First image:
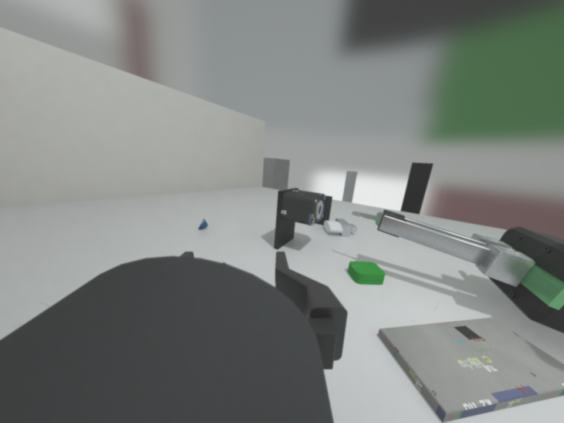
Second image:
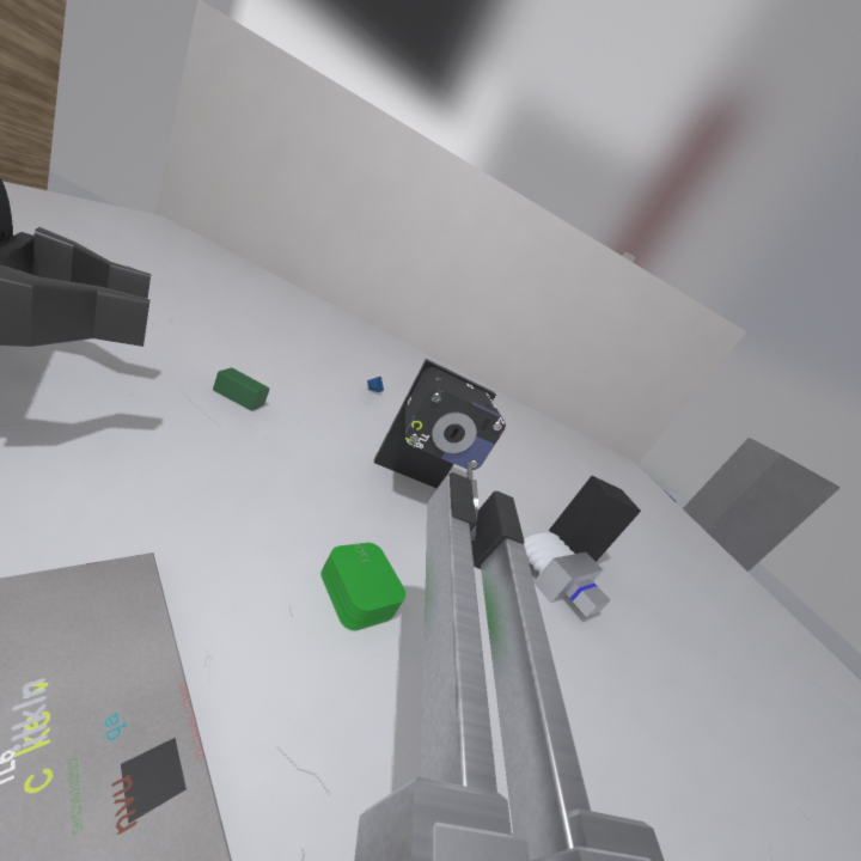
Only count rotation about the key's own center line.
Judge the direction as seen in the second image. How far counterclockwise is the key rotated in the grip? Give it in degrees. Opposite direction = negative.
26

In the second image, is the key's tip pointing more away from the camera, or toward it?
Away

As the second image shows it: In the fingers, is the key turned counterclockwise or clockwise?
Counterclockwise

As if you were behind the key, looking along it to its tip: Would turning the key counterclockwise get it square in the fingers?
No
